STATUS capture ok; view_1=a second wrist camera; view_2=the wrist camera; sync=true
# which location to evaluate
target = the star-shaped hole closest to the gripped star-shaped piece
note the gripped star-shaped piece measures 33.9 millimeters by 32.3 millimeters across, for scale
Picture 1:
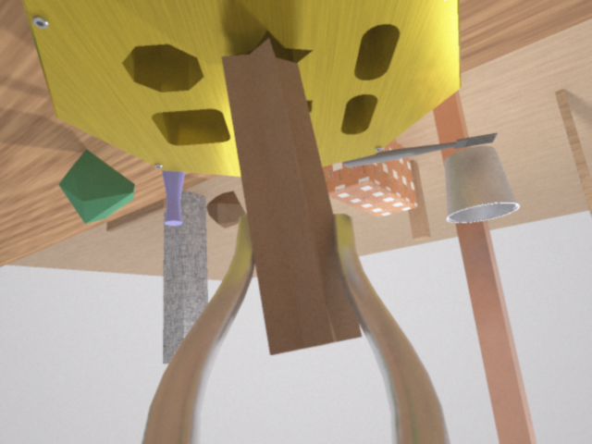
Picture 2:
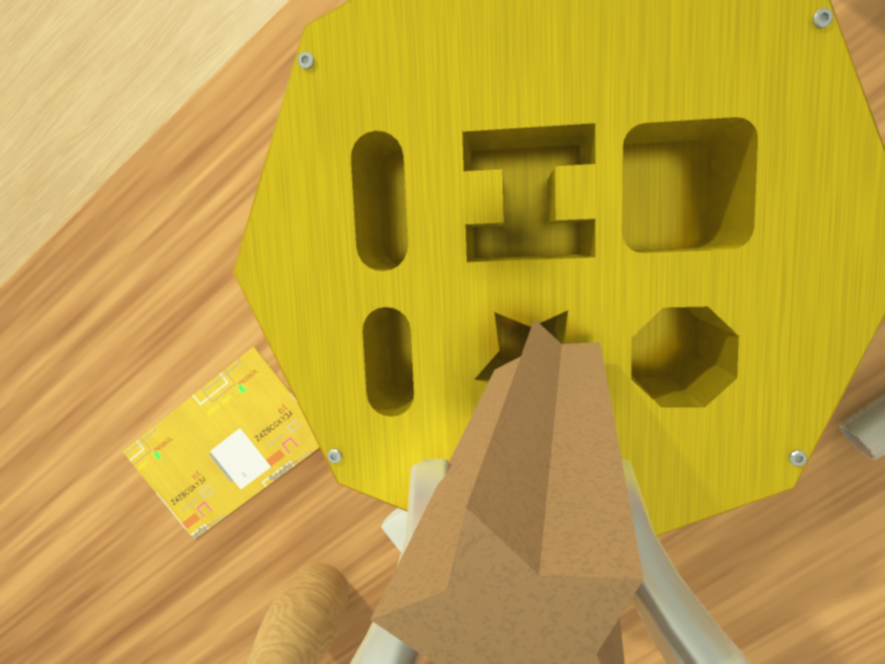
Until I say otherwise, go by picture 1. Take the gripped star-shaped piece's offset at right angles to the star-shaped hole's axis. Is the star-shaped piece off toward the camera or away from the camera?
toward the camera
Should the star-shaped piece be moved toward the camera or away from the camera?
away from the camera
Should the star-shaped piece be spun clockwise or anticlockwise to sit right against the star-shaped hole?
anticlockwise
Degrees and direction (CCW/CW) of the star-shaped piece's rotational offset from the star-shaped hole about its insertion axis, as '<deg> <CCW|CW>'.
20 CW
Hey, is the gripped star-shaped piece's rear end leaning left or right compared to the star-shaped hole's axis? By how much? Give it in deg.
right, 6 degrees
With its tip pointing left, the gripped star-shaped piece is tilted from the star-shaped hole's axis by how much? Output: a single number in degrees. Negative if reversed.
6
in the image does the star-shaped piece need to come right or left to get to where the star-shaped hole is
right
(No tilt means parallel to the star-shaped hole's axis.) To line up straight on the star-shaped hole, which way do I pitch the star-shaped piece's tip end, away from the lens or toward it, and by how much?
Toward the lens, 3°
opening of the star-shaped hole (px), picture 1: (270, 62)
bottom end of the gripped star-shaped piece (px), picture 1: (257, 69)
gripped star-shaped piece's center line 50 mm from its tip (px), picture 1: (277, 171)
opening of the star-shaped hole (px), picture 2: (531, 360)
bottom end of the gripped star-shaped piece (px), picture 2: (551, 372)
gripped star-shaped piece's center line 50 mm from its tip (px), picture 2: (542, 431)
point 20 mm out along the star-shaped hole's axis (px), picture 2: (534, 374)
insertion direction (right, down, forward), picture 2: [0.12, -0.16, 0.98]
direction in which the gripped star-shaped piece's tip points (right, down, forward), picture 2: [0.22, -0.21, 0.95]
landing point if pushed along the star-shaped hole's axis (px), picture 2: (549, 369)
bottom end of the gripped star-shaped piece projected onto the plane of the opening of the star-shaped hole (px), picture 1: (257, 59)
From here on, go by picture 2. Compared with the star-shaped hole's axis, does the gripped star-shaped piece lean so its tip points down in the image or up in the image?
up
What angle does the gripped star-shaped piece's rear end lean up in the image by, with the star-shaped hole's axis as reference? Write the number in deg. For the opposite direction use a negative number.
-3
